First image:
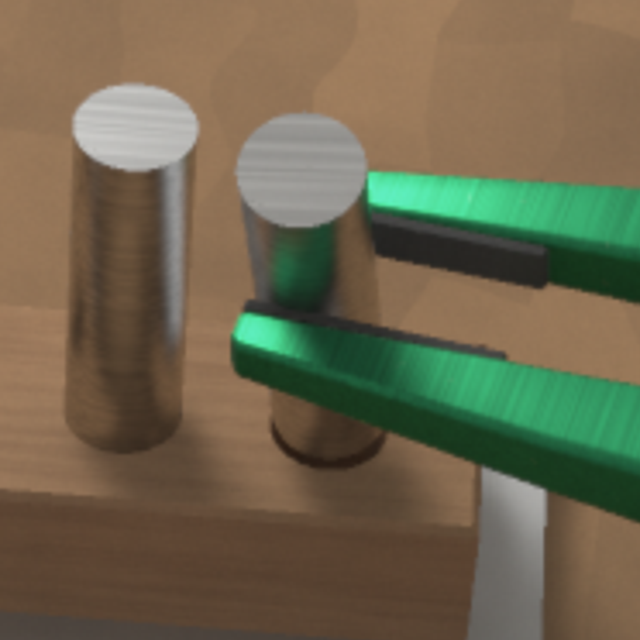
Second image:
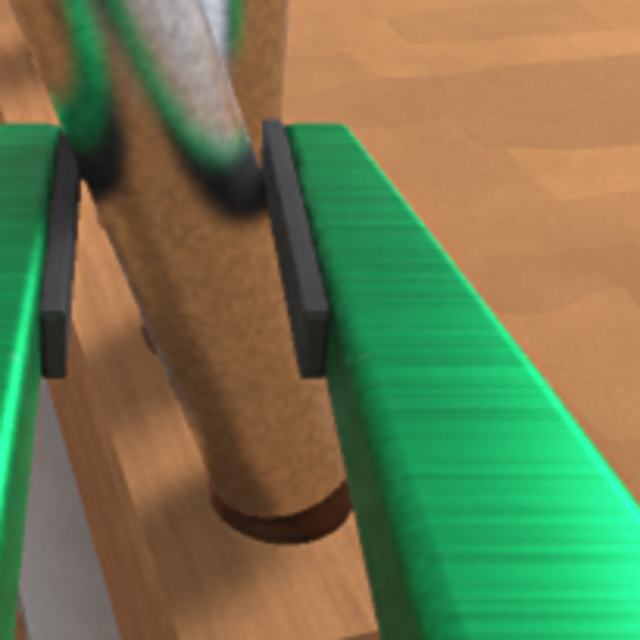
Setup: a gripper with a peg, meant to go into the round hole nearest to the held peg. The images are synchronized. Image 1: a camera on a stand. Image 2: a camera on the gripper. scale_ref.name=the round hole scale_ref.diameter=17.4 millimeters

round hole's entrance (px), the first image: (328, 426)
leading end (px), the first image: (330, 405)
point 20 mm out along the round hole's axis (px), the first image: (337, 330)
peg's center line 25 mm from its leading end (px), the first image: (320, 328)
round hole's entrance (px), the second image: (280, 487)
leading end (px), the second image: (282, 458)
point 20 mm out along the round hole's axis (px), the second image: (290, 355)
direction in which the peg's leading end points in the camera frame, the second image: [0.32, 0.84, 0.44]
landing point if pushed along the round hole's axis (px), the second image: (280, 487)
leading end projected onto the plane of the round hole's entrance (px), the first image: (328, 426)

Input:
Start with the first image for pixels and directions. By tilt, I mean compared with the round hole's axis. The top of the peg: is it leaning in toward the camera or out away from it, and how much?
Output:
In toward the camera, 18 degrees

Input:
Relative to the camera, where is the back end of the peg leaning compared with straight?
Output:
Toward the camera

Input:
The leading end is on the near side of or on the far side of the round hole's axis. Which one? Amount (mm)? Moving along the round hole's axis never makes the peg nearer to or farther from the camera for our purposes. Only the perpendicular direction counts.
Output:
0 mm

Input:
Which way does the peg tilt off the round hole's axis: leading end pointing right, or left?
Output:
right
